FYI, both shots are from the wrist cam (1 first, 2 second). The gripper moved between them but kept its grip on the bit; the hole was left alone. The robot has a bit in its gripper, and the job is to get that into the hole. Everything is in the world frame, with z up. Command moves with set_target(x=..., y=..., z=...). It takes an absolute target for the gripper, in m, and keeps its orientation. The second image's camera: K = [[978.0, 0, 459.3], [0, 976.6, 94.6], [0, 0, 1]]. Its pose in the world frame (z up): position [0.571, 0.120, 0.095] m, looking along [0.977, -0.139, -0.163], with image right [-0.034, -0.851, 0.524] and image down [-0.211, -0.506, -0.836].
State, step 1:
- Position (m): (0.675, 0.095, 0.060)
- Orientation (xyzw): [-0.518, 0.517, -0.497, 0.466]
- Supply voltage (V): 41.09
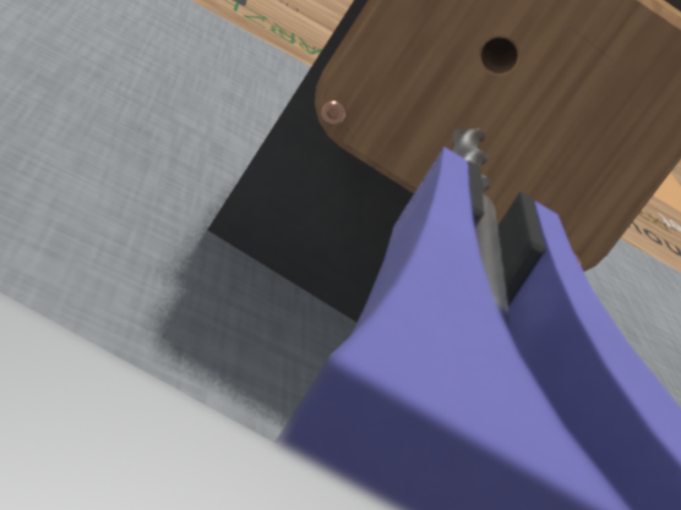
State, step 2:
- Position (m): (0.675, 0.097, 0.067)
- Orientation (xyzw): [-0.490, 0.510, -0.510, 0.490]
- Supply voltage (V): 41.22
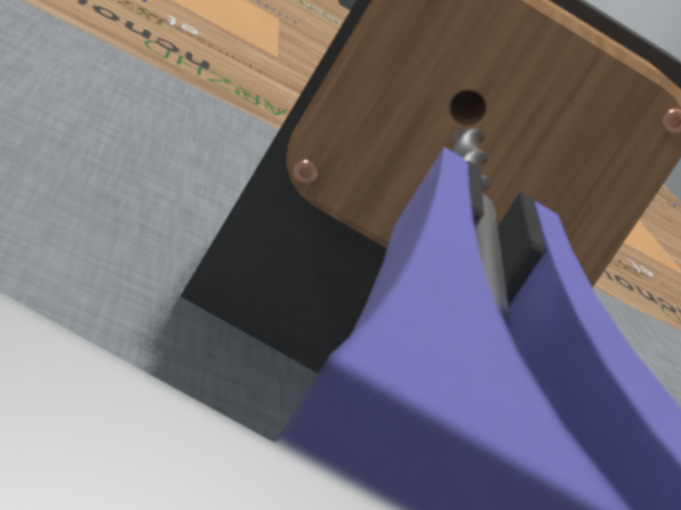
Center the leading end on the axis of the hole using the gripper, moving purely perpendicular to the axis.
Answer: set_target(x=0.675, y=0.097, z=0.067)

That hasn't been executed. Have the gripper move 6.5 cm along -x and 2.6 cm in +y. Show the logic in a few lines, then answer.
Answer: Now at (0.675, 0.097, 0.067)
Move by (-0.065, 0.026, 0.000)
x: 0.675 - 0.065 = 0.610
y: 0.097 + 0.026 = 0.123
z: 0.067 + 0.000 = 0.067
Answer: set_target(x=0.610, y=0.123, z=0.067)

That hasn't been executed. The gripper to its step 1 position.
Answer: set_target(x=0.675, y=0.095, z=0.060)

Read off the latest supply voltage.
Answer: 41.22 V
